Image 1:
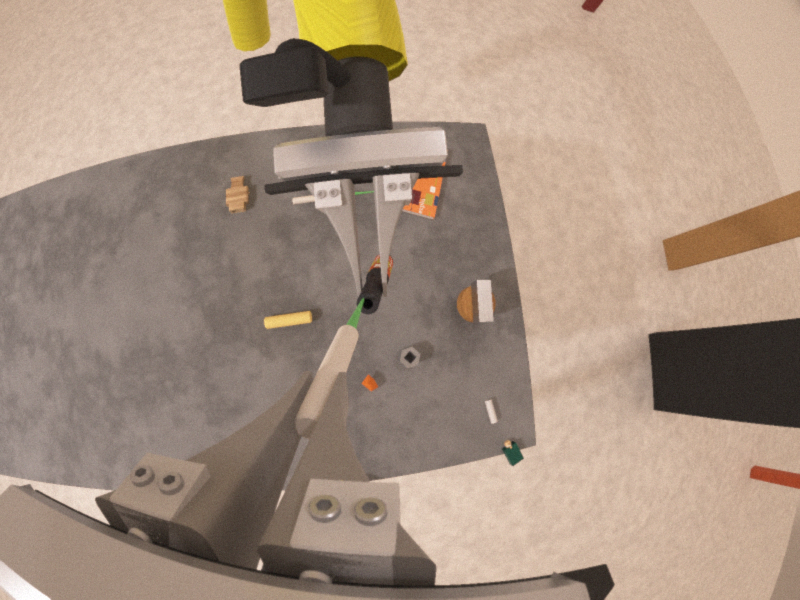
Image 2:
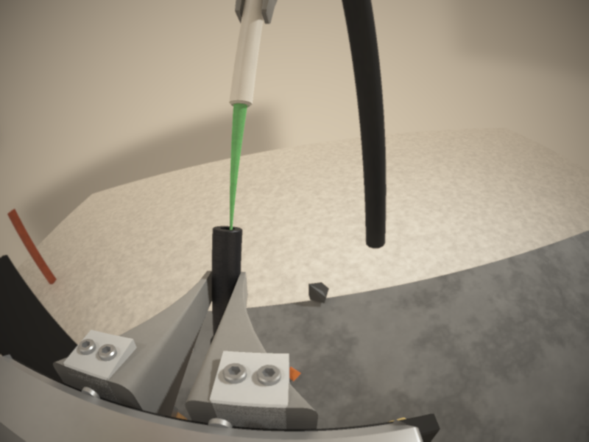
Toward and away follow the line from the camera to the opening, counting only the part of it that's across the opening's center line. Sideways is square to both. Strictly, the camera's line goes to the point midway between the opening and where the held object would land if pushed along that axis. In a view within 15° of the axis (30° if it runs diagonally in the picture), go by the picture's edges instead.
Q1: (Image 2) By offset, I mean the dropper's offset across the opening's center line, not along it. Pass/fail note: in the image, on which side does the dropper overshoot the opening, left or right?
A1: Right

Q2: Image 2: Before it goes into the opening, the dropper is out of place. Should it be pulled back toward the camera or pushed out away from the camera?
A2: Pushed out

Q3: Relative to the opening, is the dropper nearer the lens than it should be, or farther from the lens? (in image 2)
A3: Nearer
